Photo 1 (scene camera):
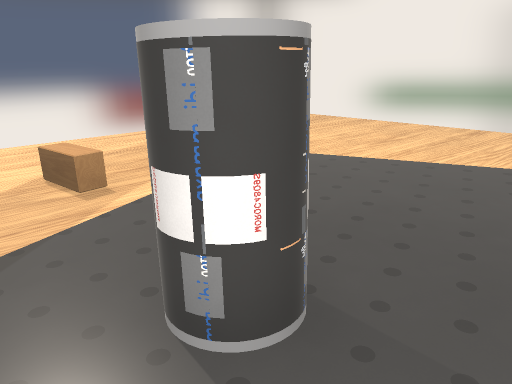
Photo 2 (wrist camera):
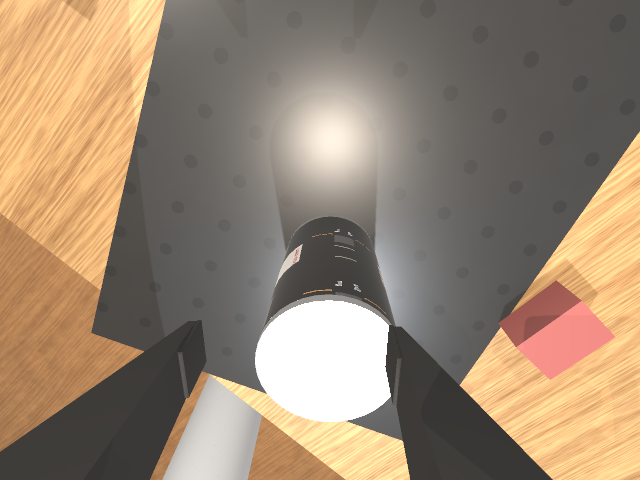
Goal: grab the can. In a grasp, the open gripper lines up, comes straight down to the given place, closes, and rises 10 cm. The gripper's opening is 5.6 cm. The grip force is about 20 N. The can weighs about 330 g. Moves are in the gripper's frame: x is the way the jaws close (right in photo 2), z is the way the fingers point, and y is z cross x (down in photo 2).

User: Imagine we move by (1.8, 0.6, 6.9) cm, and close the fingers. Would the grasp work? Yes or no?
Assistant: No

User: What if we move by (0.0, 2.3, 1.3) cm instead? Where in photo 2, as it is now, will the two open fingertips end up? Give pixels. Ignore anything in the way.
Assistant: (222, 371) and (376, 376)
